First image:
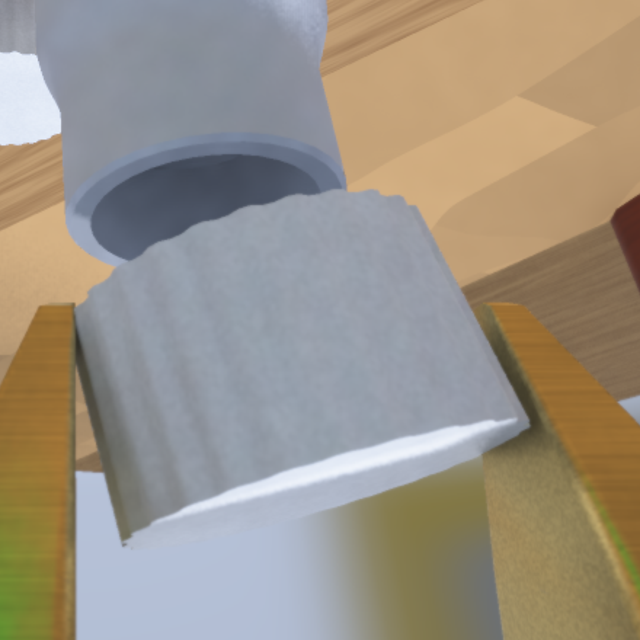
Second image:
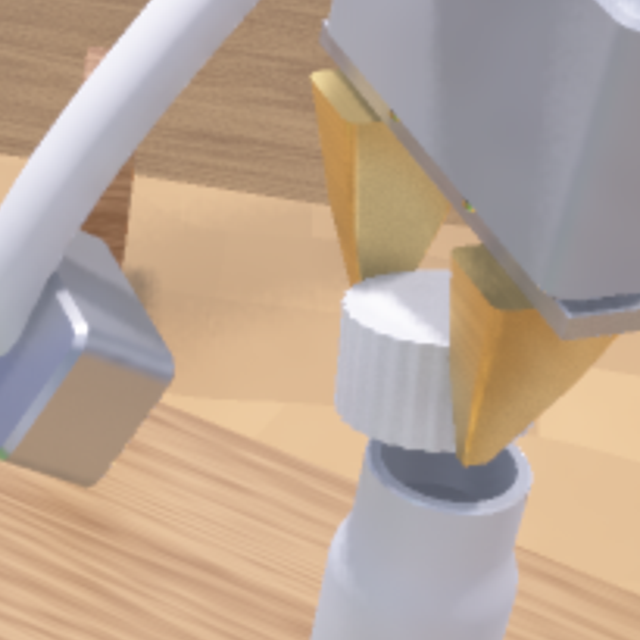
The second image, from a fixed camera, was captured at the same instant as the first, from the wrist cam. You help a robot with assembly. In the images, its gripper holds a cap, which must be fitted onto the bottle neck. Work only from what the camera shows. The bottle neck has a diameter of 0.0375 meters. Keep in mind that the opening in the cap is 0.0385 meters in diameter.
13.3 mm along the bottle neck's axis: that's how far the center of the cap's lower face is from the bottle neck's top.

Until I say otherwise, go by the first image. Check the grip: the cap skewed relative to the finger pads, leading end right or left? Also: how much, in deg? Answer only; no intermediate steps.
Left, 14°
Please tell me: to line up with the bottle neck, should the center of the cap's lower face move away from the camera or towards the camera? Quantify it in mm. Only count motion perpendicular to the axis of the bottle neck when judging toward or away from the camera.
Away, 5 mm
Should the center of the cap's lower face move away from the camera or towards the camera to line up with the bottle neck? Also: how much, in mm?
Away, 5 mm
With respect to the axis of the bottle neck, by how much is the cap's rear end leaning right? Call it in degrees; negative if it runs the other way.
11
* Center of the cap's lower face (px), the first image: (242, 290)
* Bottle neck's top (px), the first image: (204, 218)
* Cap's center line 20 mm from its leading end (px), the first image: (304, 453)
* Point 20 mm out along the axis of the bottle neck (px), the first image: (224, 360)
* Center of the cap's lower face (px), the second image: (433, 409)
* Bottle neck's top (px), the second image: (449, 460)
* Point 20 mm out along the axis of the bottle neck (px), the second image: (467, 386)
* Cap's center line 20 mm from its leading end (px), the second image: (442, 325)
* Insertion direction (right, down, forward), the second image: [-0.07, 0.76, 0.64]
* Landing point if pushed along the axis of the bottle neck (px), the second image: (422, 458)
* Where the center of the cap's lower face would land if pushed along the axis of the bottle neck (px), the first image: (227, 196)
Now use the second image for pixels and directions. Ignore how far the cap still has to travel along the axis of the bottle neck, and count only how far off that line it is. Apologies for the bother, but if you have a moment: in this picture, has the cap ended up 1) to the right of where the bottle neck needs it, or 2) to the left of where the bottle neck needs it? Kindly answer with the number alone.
2
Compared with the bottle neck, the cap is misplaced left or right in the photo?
Left
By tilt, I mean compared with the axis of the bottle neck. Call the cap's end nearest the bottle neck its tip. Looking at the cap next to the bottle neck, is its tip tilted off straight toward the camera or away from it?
Its tip is tilted off toward the camera.
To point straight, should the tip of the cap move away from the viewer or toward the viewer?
away
